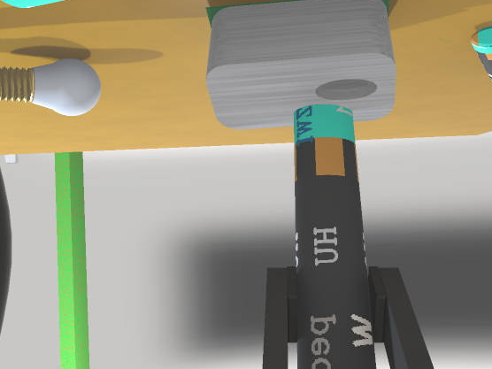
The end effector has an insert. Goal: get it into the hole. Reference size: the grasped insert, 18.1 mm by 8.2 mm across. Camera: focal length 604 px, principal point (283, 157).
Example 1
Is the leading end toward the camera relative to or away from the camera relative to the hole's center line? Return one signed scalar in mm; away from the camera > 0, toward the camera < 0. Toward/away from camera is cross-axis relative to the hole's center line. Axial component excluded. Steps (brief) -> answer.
Leading end at (323, 111), hole at (346, 89)
Gap along the axis ≈ 6.6 mm
Pushed straight in, it lands at (322, 95)
Its miss has a component of 3.7 px away from the camera
Scale that way ≈ 2.21 px/mm
Offset = 3.7 / 2.21 = 1.7 mm
=> 1.7

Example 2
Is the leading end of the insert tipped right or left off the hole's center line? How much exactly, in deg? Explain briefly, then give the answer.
Leading end at (323, 111)
50 mm back along its center line: (330, 256)
If it were straight, that would be at (330, 256)
The difference has a component of 0.0 px left
At about 3.9 px/mm, that's 0.0 / 3.9 = 0.0 mm
Its back end leans asin(0.0 / 50) = 0° that way
=> 0°

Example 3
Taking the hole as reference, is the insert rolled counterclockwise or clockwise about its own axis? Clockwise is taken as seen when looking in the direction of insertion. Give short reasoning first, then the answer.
Across its leading end, its midline runs from (297, 111) to (348, 111)
Matched to the hole, that would run from (297, 112) to (348, 109)
So it's rolled about 6° clockwise
=> clockwise

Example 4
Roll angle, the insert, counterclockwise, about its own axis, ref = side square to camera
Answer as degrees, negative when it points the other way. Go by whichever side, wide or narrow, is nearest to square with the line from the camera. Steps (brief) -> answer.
Across its leading end, its midline runs from (297, 111) to (348, 111)
Square to the camera, that would run from (297, 112) to (348, 109)
So it's rolled about 5° clockwise
=> -5

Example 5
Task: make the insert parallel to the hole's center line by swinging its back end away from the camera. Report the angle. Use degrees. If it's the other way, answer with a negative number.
0

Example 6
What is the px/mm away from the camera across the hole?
2.2

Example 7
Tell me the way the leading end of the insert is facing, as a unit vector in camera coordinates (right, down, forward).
[0.00, -0.79, 0.61]
